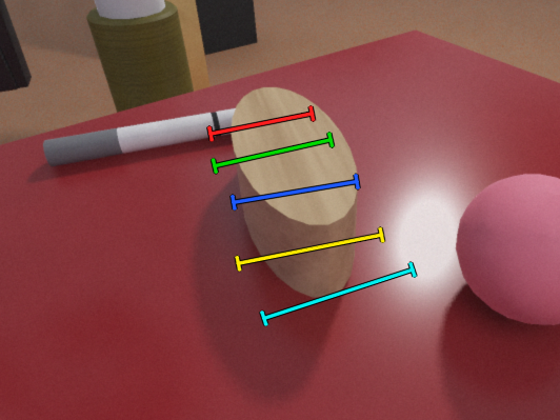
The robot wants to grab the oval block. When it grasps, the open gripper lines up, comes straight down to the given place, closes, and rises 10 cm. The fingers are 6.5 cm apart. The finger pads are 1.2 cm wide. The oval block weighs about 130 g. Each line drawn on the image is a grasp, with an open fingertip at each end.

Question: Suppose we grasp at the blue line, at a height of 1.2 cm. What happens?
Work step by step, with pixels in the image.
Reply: Open fingertips: (233, 202) and (356, 181)
Way in: clear.
The fingers overlap it by 3.0 cm from their tips.
Width at the pads: 5.1 cm
Once gripped, the pads press on it head-on.
Weight: about 130 g
Center of mass: (291, 175), 0.2 cm horizontally from the middle of where it's gripped
The pads can hold that.
Answer: It's held firmly, and lifts cleanly.
